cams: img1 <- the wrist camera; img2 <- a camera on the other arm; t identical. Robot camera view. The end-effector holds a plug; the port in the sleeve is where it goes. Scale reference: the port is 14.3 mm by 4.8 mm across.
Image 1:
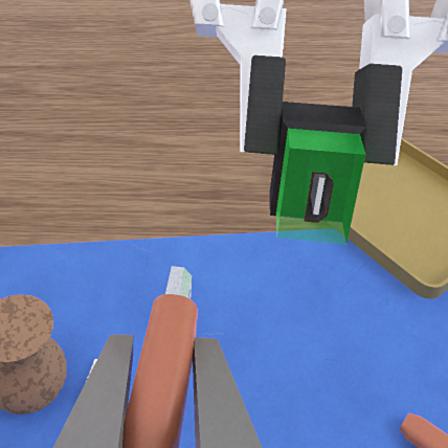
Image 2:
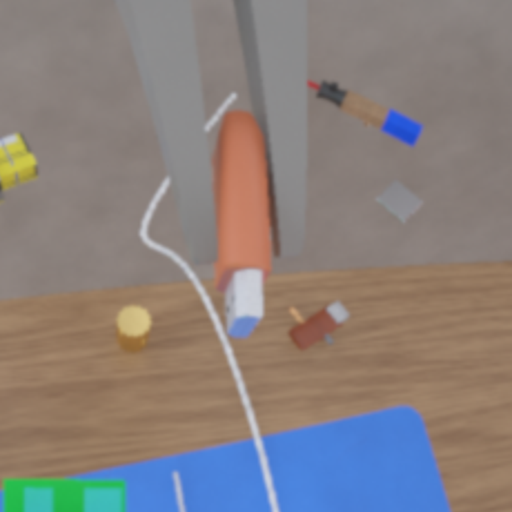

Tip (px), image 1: (181, 290)
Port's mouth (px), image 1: (319, 198)
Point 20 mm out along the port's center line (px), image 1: (326, 249)
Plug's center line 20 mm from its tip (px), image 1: (166, 364)
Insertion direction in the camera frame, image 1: [0.13, -0.48, 0.87]
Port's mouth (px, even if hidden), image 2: (69, 484)
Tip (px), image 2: (242, 327)
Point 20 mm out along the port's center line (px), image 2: (70, 365)
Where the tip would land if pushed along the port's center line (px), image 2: (247, 485)
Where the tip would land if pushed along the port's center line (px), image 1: (193, 212)
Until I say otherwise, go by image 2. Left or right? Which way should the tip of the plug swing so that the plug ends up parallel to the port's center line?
Right
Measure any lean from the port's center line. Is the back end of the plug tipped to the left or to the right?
right
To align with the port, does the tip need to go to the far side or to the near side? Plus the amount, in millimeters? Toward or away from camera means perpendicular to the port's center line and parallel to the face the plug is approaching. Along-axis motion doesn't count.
10.6 mm to the near side
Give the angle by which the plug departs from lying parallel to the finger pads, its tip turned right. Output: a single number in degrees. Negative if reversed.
-8
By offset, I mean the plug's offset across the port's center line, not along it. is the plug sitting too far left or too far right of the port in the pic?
too far right
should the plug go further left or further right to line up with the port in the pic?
further left
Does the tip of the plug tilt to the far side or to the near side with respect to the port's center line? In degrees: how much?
1 degree to the near side
